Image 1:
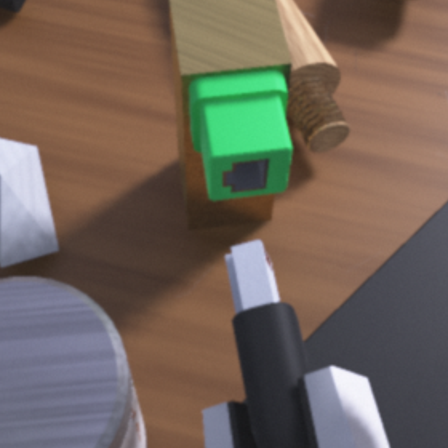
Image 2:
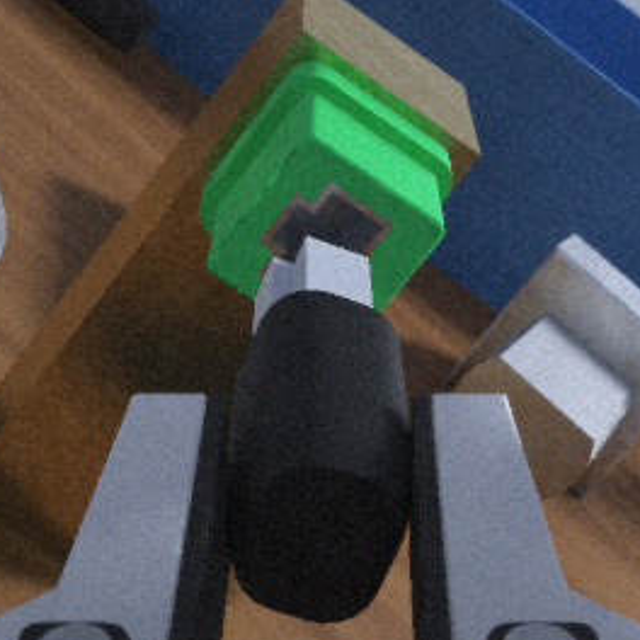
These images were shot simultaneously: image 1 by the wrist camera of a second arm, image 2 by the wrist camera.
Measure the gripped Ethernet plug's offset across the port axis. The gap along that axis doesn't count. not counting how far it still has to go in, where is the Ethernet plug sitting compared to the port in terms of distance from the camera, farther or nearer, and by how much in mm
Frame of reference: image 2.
nearer, 4 mm
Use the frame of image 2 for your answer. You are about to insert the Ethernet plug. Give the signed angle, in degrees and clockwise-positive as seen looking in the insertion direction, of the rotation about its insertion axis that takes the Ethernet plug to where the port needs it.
+14°
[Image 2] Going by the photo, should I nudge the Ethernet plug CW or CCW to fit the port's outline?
Nudge it 14° CW.
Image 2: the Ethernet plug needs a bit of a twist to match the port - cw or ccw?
cw
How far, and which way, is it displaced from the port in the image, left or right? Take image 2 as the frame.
1 mm left
